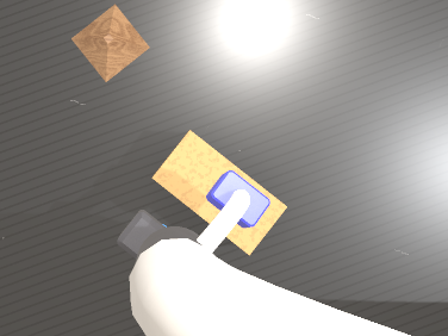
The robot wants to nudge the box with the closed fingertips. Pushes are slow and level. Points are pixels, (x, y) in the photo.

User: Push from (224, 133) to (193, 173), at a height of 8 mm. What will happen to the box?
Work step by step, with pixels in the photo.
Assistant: In the photo, it goes mostly down.
The center of mass is at (216, 190).
The push's line passes left of the center of mass.
Pushing down, left of the center of mass, turns it counterclockwise.
Answer: It slides, and turns counterclockwise by about 25° (seen from above).
